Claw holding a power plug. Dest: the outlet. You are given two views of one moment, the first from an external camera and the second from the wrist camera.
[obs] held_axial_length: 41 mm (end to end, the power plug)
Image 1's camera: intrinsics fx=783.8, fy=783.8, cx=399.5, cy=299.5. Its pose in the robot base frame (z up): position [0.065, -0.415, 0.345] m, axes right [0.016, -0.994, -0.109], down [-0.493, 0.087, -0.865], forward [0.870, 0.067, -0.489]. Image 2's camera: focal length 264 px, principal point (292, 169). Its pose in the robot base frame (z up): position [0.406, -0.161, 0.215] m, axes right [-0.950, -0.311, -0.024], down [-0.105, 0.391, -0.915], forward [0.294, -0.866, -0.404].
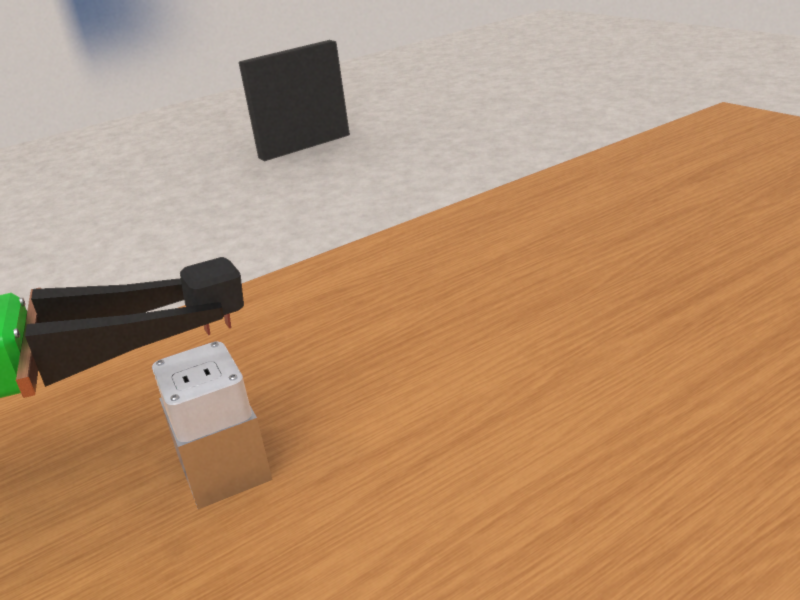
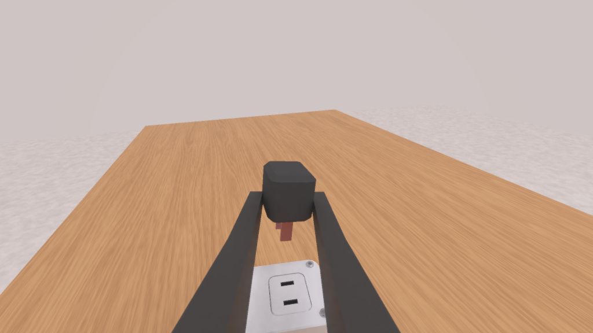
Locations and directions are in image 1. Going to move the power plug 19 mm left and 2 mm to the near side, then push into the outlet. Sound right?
Not yet. Tilt the power plug's tail end 5 deg left and 7 deg to the far side, pivoting on its bottom. Twist it 5 deg clockwise, as seen from its tail end. Then make that move, and slide it straight in.

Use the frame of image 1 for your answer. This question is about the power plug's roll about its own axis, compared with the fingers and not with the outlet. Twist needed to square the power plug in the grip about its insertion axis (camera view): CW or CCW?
CW

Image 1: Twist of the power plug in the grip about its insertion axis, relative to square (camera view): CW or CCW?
CCW

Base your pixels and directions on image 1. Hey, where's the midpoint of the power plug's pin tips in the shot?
(217, 329)

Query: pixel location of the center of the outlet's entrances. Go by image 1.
(196, 375)

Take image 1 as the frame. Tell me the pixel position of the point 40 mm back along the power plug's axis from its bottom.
(209, 270)

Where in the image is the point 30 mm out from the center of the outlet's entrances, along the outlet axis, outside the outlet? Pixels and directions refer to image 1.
(184, 332)

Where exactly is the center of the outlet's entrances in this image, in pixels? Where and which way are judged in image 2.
(288, 292)

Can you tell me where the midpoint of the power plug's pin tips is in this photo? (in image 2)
(283, 234)

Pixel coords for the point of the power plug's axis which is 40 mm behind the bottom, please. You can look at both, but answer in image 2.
(288, 169)

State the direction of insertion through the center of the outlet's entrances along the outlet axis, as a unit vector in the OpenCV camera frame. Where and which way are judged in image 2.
[0.02, 0.91, 0.40]

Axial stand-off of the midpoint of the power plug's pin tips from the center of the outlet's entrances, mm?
25 mm

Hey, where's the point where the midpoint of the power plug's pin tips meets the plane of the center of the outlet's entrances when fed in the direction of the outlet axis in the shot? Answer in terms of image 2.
(284, 267)

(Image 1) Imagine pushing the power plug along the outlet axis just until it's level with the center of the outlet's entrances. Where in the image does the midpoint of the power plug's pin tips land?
(227, 365)

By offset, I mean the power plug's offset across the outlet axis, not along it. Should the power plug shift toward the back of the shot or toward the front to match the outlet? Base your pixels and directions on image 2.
Toward the front

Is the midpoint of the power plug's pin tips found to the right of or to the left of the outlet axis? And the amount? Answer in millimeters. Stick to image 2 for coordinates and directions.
Left, 2 mm
